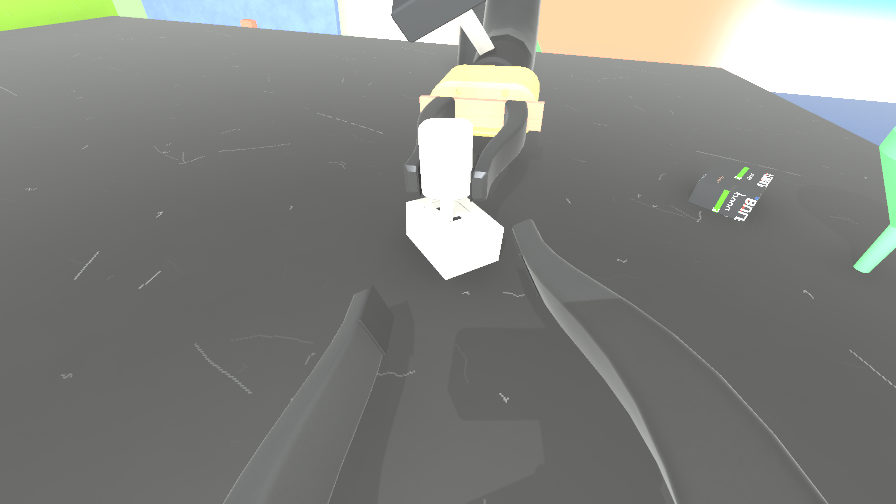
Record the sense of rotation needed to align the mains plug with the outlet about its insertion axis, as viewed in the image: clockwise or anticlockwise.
anticlockwise

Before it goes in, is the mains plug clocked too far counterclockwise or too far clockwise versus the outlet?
clockwise

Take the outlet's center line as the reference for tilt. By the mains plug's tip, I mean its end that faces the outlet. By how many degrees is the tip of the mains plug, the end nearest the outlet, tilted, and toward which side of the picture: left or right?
4° to the right

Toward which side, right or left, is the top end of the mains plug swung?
left

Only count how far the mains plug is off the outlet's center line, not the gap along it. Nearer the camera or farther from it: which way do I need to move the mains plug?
Farther from it.

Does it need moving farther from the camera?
Yes.

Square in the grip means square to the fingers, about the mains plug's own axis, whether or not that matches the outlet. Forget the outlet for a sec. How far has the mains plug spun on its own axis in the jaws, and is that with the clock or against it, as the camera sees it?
10 degrees against the clock
